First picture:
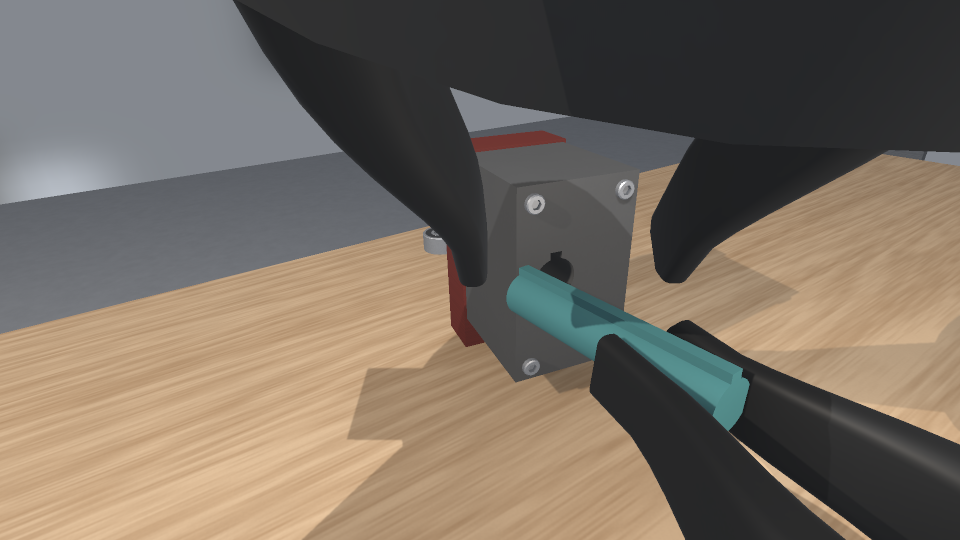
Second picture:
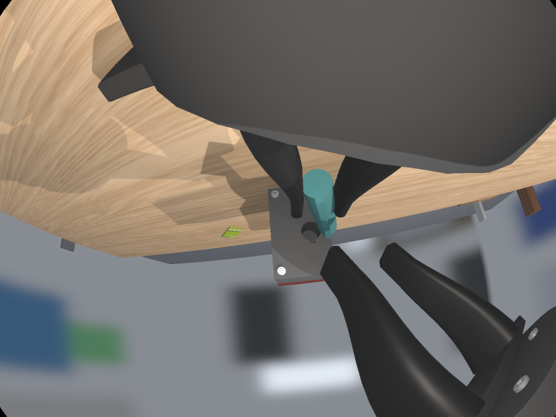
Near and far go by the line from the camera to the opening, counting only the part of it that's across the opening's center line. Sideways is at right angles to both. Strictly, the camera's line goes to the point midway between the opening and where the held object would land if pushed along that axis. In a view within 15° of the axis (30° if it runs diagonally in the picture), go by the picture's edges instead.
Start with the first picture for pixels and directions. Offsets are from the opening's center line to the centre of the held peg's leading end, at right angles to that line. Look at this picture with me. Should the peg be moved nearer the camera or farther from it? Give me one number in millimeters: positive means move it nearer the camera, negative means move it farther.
-6.9 mm

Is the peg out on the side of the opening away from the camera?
No

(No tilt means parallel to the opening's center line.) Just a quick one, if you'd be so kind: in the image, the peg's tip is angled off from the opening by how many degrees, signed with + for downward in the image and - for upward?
+10°

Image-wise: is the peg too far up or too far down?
Too far down

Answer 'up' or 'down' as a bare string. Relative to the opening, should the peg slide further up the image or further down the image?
up

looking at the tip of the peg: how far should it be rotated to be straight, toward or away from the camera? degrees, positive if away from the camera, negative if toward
+7°

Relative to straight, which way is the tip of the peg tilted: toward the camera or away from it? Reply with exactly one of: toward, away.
toward
